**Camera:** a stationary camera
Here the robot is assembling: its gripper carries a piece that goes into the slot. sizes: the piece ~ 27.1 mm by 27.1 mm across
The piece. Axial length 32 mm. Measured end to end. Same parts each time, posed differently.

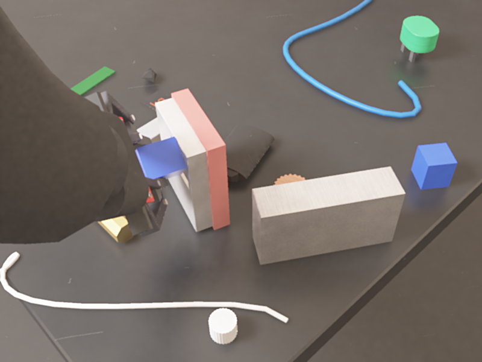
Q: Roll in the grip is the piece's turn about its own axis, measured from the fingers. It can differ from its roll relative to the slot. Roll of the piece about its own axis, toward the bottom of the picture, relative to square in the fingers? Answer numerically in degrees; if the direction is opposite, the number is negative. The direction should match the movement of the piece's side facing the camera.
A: -2.3

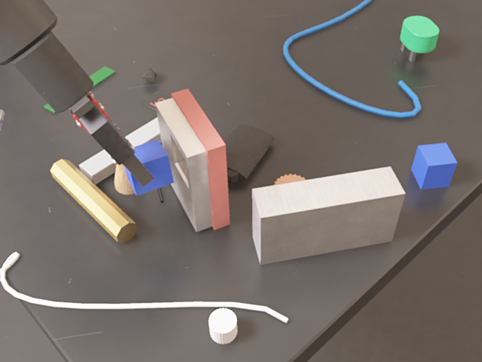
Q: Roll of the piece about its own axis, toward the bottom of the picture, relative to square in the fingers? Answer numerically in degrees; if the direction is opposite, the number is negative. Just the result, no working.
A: 13.4

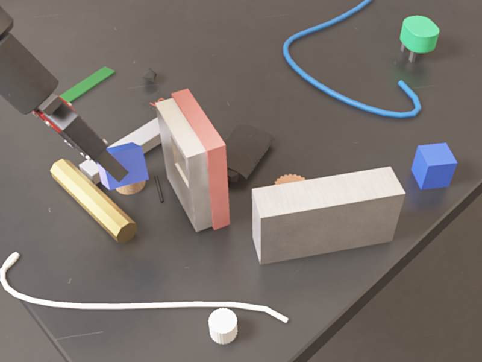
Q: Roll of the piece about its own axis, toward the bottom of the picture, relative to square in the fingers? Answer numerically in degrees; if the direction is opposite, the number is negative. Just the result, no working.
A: -3.2

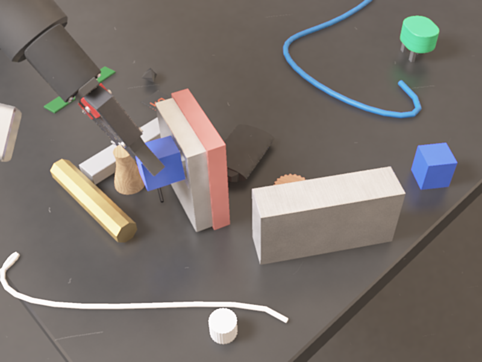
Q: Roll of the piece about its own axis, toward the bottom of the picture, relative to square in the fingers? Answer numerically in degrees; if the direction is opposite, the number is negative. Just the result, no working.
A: 28.9

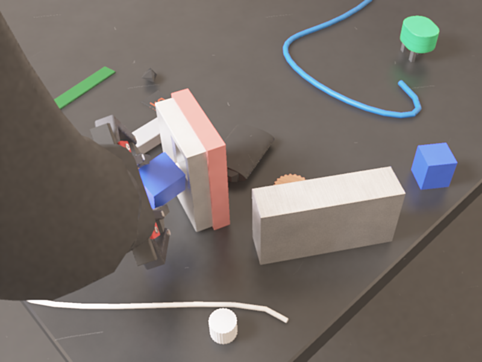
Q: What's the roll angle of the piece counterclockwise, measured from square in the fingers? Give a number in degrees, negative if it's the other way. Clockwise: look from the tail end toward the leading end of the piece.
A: 27.1

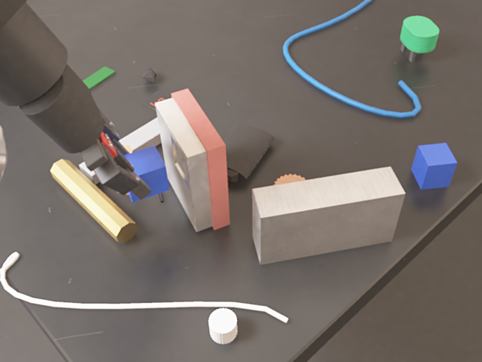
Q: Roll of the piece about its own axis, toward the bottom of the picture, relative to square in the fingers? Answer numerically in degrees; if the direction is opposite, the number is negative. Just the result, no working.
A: 0.0
